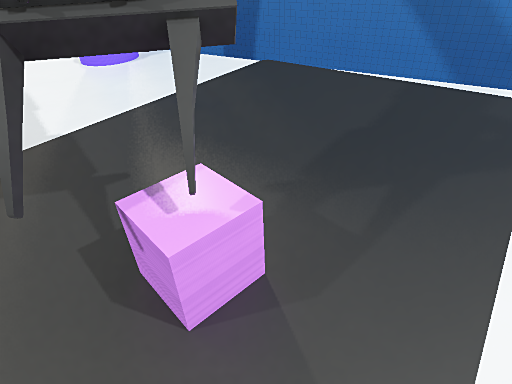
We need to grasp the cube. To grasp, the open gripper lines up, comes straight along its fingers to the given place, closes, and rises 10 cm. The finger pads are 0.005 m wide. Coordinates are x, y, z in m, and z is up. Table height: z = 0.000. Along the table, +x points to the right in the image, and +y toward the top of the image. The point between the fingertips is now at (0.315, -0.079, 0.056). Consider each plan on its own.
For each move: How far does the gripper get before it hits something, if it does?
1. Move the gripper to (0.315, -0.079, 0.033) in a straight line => About 0.012 m
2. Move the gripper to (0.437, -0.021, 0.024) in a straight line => About 0.046 m
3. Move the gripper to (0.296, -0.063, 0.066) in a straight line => All the way
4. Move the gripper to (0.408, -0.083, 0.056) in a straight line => All the way
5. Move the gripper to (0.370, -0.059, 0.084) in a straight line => All the way
